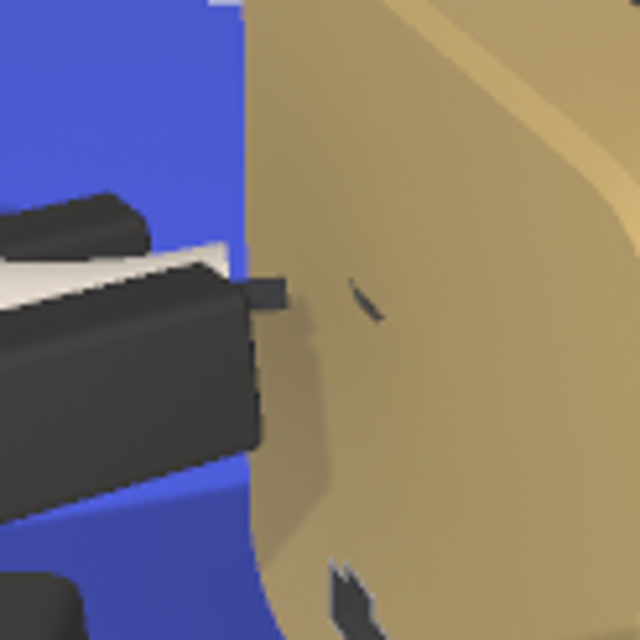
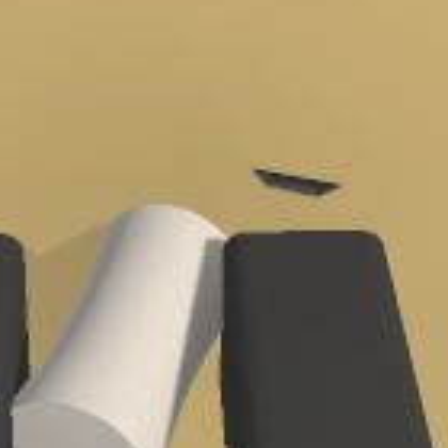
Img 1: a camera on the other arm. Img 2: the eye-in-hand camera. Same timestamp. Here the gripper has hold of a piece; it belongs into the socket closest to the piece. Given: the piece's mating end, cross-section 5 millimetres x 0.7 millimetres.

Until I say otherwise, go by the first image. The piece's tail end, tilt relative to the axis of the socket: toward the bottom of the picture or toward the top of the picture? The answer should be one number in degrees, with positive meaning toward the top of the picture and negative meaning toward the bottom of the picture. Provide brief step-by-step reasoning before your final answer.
Leading end at (287, 295)
10 mm back along its center line: (171, 304)
If it were straight, that would be at (179, 323)
The difference has a component of 20.1 px toward the top of the picture
At about 11.72 px/mm, that's 20.1 / 11.72 = 1.7 mm
Its tail end leans asin(1.7 / 10) = 10° that way, so its leading end points toward the bottom of the picture
Answer: 10
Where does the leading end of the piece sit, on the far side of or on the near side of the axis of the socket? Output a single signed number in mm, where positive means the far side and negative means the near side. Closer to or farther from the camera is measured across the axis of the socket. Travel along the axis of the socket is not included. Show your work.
The first image: leading end at (287, 295), socket at (365, 304)
The second image: leading end at (192, 226), socket at (294, 184)
Let g be the gap along the axis, d the offset away from the first image's camera, and s the offset downward in the first image
s ≈ -2.5 mm
In the first image it looks 6.4 mm out along the axis: 0.92 g + 0.38 d = 6.4
In the second image it looks -7.6 mm across the axis (right is positive): -0.97 d + 0.22 s = -7.6
Solving: g = 4.0 mm, d = 7.3 mm
Answer: 7.3
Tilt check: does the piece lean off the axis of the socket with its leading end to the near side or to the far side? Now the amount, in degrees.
Near side, 16 degrees
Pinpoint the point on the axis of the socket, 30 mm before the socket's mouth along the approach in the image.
(21, 396)
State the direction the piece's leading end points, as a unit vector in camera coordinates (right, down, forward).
[0.98, -0.07, 0.20]
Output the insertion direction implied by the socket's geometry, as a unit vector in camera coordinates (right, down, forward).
[0.86, -0.20, 0.47]
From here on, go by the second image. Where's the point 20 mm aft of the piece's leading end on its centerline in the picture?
(98, 414)
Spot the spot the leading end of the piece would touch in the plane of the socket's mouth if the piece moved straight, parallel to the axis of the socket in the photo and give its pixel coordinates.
(189, 191)
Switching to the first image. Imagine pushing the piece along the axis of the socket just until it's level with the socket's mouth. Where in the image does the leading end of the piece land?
(328, 284)
